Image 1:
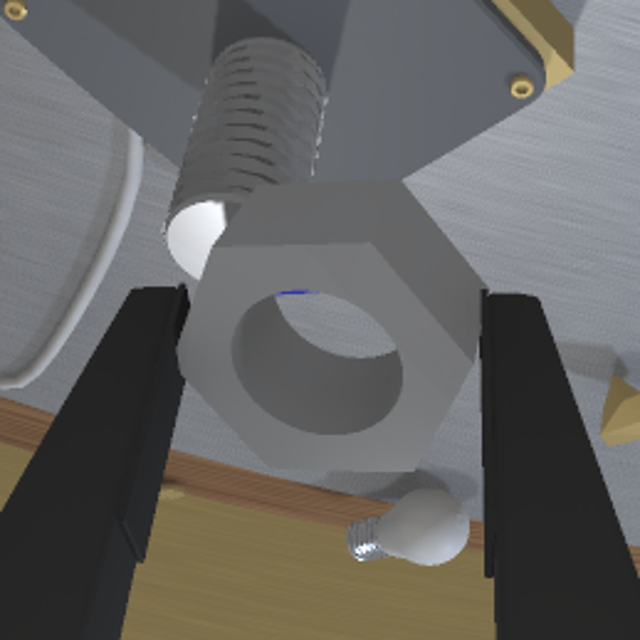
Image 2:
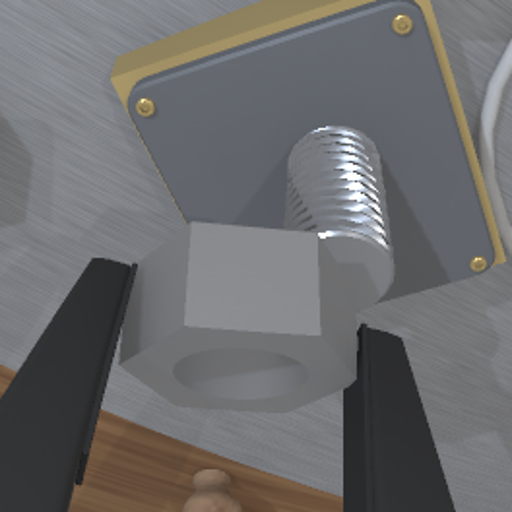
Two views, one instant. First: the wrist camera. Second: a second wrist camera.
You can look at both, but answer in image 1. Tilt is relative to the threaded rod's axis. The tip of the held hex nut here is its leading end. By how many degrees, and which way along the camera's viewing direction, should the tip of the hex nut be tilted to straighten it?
17° toward the camera
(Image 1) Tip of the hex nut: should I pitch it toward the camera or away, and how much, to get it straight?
Toward, 17°
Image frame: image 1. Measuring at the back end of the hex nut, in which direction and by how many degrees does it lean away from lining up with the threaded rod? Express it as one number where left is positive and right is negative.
+11°
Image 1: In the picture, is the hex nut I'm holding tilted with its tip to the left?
No
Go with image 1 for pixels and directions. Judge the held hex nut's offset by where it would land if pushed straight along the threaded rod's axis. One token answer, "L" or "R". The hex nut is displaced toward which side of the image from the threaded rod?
R
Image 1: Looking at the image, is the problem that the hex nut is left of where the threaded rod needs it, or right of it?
It's right of it.
